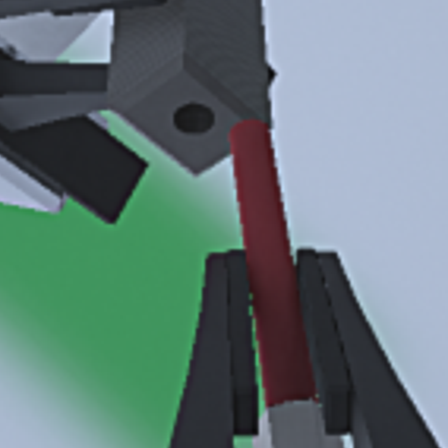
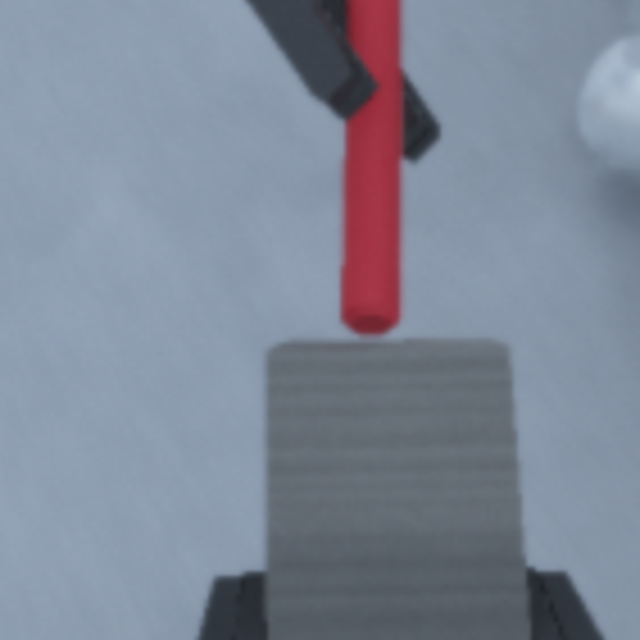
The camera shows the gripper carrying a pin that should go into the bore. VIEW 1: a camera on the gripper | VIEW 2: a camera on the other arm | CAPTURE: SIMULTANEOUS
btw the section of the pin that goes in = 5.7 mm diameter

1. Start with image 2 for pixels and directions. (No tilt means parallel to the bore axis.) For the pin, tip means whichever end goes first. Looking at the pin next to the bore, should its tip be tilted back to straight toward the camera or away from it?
Its tip should be tilted back away from the camera.
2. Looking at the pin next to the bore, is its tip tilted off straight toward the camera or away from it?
Its tip is tilted off toward the camera.
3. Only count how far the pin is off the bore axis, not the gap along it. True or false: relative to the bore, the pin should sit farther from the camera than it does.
False
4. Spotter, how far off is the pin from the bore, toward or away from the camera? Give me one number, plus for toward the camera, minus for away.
-10.1 mm
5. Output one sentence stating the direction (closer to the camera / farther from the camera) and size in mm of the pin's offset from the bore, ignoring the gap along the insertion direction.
The pin is 10.1 mm farther from the camera.
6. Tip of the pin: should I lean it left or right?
Right.
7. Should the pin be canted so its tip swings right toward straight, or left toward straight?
Right
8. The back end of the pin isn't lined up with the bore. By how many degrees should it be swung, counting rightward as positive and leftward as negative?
-2°
